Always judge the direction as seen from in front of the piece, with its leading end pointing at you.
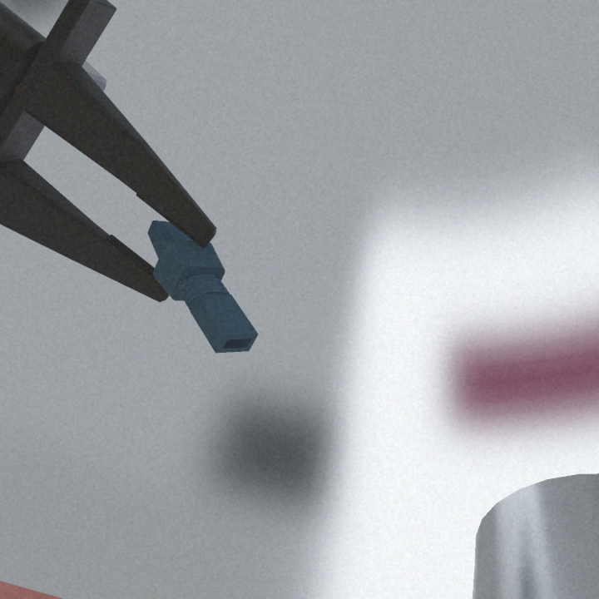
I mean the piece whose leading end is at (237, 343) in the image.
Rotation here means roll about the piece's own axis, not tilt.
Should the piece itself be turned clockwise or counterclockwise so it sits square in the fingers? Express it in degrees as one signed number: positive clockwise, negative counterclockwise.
15
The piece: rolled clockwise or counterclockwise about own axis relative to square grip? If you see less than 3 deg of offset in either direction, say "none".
counterclockwise
